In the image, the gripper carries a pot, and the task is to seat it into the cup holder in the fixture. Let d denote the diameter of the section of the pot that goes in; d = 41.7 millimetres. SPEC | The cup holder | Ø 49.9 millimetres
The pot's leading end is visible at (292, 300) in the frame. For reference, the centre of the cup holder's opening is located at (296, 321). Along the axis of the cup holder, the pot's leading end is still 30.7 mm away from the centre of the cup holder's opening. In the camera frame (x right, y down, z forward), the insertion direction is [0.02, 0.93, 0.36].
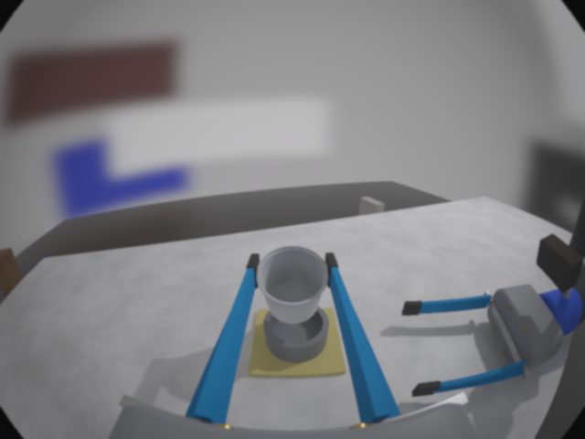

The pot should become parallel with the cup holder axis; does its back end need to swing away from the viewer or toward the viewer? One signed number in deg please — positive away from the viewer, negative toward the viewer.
20
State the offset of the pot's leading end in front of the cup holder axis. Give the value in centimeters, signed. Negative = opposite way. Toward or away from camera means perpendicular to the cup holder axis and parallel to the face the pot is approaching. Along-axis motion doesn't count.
0.37
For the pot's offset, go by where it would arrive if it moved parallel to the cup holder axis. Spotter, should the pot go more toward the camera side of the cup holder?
No
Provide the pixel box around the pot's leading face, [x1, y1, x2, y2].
[267, 280, 318, 323]
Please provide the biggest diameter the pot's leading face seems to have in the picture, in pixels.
50 px
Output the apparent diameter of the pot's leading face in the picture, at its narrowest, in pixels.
43 px
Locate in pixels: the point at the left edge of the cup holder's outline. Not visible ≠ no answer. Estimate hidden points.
(269, 321)
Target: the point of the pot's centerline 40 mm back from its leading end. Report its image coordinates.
(292, 273)
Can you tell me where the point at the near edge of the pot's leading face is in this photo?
(293, 323)
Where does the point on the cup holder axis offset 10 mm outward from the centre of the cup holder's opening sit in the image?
(296, 314)
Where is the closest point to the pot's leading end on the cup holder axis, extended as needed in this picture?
(295, 297)
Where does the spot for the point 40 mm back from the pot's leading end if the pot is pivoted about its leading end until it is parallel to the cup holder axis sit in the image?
(292, 260)
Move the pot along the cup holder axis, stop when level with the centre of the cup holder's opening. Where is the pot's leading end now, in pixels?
(293, 324)
